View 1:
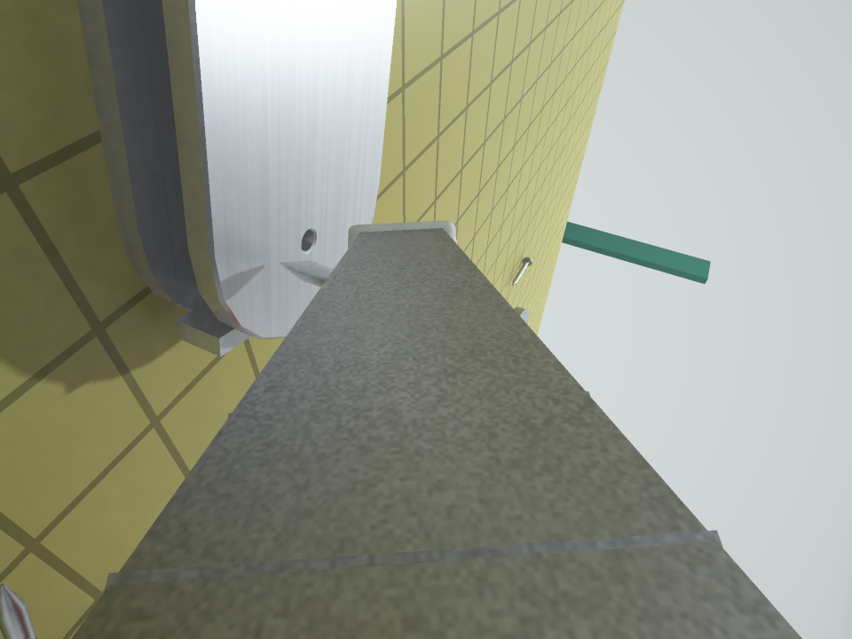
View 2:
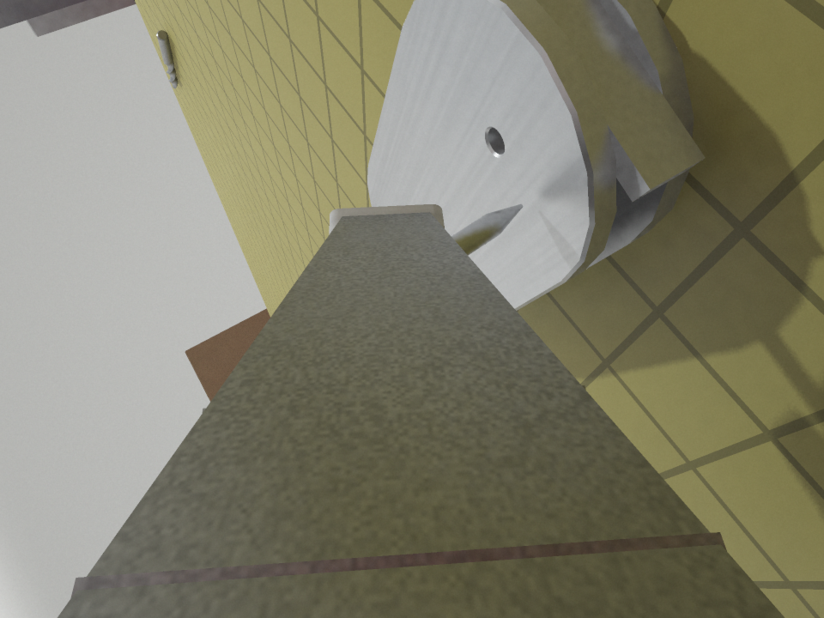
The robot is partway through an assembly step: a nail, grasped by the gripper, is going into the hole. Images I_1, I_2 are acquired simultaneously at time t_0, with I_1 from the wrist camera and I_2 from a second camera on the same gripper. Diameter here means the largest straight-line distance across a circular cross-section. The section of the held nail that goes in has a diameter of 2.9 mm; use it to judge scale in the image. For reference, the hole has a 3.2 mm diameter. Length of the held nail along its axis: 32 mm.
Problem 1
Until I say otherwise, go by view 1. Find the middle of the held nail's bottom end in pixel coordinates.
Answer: (281, 263)
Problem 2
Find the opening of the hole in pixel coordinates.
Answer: (309, 241)
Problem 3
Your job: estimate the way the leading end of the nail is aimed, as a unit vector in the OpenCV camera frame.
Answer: [-0.88, -0.28, 0.38]
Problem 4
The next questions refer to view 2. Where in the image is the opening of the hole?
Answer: (494, 142)
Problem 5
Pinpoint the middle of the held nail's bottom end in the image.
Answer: (521, 205)
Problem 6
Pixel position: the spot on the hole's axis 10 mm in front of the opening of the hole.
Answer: (423, 177)
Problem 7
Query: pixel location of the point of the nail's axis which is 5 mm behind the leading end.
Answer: (487, 227)
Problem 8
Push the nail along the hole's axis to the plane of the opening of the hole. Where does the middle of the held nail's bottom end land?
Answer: (531, 200)
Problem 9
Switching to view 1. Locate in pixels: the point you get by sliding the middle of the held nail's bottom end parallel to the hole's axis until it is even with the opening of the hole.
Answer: (272, 260)
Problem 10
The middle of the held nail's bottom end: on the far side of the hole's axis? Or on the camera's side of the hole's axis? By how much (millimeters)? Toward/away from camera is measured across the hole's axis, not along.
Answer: Camera's side, 7.0 mm
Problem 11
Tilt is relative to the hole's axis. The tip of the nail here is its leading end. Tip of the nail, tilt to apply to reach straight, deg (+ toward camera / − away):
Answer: 5°
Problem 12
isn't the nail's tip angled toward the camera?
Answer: no
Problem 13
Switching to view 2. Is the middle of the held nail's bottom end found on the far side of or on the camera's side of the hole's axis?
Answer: Camera's side
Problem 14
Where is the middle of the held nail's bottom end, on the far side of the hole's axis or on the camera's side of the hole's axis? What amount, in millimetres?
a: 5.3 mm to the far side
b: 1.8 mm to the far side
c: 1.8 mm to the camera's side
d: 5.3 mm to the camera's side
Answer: c
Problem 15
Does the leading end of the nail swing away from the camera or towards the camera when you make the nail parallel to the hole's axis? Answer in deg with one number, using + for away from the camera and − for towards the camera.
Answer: 4
